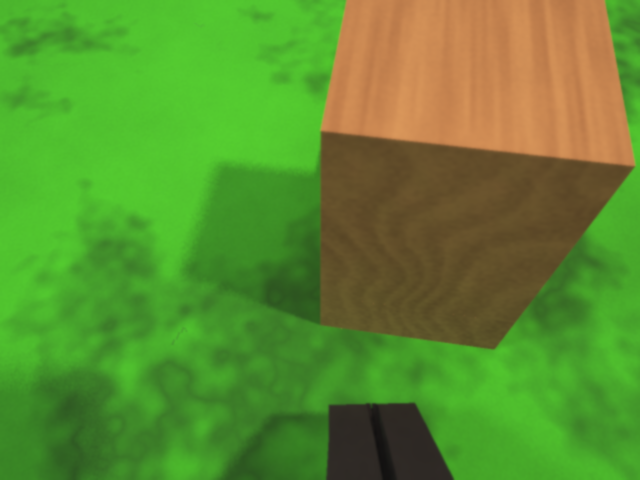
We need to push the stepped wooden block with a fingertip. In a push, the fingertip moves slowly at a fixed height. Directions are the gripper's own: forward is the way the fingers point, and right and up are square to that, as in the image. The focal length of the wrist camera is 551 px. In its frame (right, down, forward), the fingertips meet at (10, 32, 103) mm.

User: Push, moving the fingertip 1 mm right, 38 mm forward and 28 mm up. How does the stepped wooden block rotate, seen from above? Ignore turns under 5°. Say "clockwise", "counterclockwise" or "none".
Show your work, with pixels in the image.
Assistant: The push goes from (370, 412) to (358, 207).
In the image, it goes mostly up.
The center of mass is at (431, 157). Projected to the push's height, it's at (428, 171).
The push's line passes left of the center of mass.
Pushing up, left of the center of mass, turns it clockwise.
Answer: clockwise

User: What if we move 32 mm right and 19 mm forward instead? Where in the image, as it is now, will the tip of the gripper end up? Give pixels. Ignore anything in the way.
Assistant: (505, 351)

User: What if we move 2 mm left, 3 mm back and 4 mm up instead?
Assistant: (359, 406)
